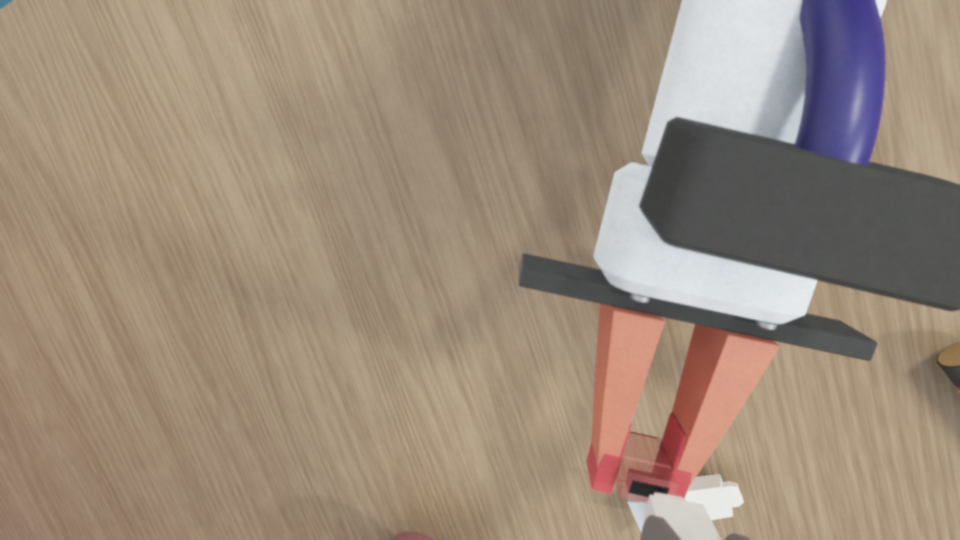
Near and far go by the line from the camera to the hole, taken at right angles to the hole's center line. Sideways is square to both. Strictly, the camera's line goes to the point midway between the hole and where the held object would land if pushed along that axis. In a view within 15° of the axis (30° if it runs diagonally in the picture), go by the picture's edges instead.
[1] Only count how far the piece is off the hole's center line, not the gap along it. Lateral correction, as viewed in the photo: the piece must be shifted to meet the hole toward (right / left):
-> Left

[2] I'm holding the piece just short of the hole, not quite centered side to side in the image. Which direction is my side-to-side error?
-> Rightward.

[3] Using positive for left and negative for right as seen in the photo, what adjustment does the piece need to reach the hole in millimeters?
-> +4.1 mm

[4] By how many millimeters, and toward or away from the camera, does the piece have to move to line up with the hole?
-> 2.6 mm away from the camera.

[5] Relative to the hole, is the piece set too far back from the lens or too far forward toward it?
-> Too far forward toward the lens, 2.6 mm.

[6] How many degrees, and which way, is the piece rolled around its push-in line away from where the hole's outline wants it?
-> 3° counterclockwise.

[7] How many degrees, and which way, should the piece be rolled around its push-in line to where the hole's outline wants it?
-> 3° clockwise.
